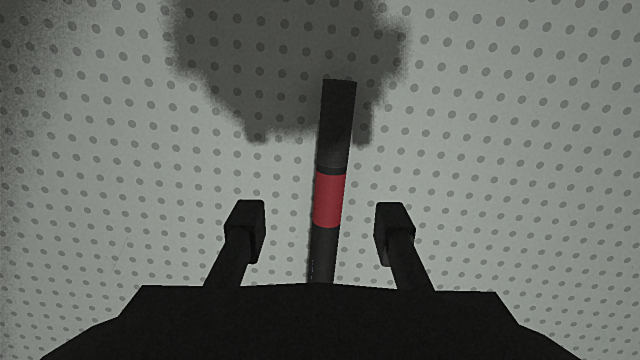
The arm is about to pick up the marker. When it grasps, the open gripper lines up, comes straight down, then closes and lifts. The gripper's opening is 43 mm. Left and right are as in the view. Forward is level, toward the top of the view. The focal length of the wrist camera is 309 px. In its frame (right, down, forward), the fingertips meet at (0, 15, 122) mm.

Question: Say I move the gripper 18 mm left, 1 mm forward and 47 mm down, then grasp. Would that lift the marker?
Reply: No.
